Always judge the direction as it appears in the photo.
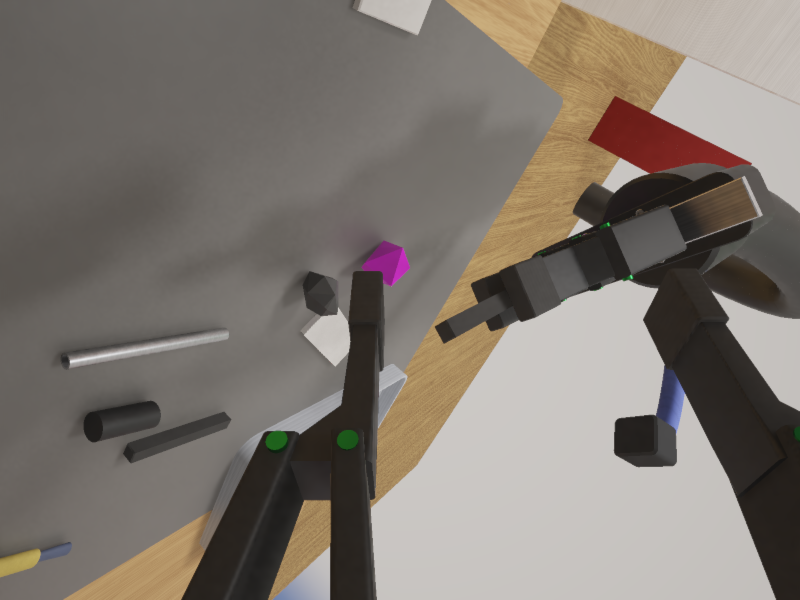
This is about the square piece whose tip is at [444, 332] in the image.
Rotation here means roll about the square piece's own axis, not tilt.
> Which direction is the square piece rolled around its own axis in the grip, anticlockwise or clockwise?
Anticlockwise
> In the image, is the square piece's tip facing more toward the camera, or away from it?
Toward
